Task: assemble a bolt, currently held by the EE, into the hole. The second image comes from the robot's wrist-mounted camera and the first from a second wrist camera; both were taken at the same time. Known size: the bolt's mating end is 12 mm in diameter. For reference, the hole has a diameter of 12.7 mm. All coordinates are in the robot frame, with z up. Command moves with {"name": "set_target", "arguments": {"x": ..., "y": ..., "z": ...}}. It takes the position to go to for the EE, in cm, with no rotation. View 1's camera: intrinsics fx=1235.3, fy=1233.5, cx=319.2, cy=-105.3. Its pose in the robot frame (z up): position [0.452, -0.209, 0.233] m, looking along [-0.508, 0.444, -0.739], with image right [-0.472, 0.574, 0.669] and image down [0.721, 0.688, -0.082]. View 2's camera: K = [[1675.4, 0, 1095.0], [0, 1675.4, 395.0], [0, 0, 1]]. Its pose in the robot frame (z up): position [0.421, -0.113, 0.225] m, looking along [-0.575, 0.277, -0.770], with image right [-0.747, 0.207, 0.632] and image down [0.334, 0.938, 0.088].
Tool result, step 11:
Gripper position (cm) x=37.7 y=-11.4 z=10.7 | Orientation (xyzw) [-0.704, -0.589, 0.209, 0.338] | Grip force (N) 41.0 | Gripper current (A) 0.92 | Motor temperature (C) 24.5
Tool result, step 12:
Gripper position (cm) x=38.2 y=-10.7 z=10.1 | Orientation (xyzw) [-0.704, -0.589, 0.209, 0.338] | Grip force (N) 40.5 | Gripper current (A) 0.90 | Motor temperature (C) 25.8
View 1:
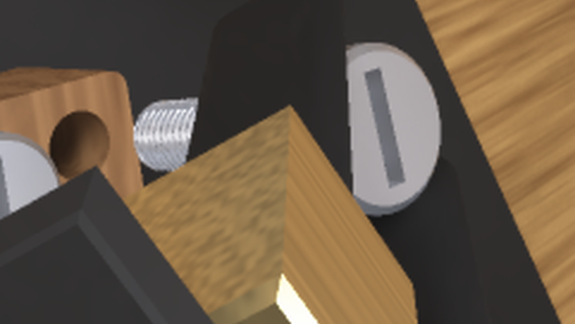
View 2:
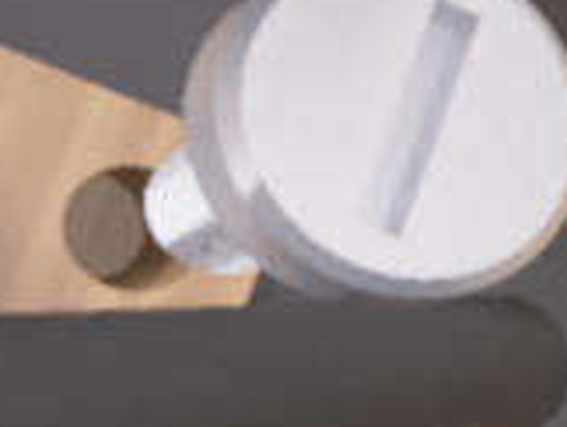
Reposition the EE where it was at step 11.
{"name": "set_target", "arguments": {"x": 37.7, "y": -11.4, "z": 10.7}}

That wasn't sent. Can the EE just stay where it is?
{"name": "set_target", "arguments": {"x": 38.2, "y": -10.7, "z": 10.1}}

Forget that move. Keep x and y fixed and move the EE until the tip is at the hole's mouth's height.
{"name": "set_target", "arguments": {"x": 38.2, "y": -10.7, "z": 7.6}}

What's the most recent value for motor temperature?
25.8 C
